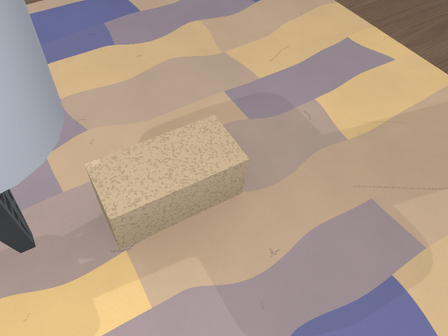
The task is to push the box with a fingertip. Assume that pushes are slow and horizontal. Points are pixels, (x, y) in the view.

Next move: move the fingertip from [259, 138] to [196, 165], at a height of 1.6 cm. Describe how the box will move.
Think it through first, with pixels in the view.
In the view, it goes mostly left.
The center of mass is at [168, 179].
The push's line passes through the center of mass.
Pushing left, through the center of mass, slides it with almost no turn.
Answer: It slides along with almost no turn.
